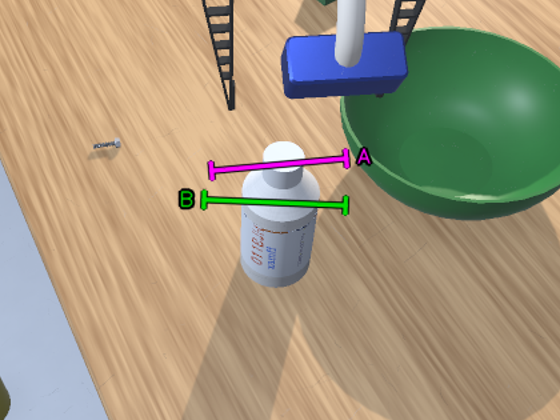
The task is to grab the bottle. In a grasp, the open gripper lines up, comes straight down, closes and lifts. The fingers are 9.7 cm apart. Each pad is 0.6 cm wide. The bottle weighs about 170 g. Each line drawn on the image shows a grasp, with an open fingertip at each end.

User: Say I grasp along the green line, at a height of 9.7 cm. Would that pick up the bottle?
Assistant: No
